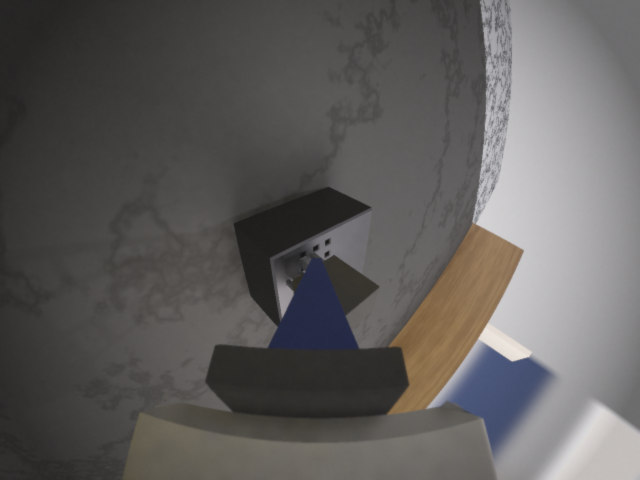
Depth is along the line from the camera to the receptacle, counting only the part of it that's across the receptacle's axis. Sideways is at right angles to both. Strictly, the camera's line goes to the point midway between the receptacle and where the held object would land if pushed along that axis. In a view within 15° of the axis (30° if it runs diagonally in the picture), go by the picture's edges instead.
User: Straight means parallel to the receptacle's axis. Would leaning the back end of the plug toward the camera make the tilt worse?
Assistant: No
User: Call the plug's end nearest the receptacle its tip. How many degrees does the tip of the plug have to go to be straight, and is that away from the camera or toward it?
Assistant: 2°, away from the camera
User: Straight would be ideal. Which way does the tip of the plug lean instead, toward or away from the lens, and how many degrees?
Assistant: Toward the lens, 2°
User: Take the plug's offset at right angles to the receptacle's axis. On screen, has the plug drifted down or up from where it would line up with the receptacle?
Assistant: Down
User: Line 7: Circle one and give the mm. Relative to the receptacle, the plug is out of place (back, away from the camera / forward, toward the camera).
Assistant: Forward, toward the camera, 4 mm
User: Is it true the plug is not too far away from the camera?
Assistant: Yes
